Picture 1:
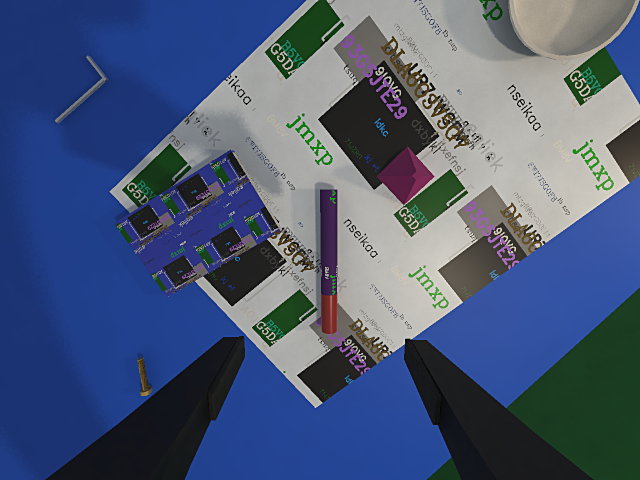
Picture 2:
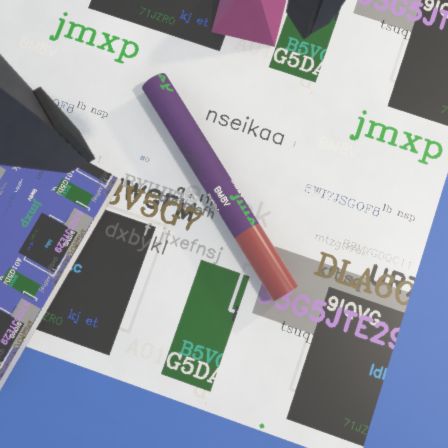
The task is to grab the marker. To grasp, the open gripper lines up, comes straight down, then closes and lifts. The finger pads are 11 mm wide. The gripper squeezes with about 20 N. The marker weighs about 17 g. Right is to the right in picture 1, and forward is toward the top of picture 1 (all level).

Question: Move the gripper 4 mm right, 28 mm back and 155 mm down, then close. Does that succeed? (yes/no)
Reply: yes
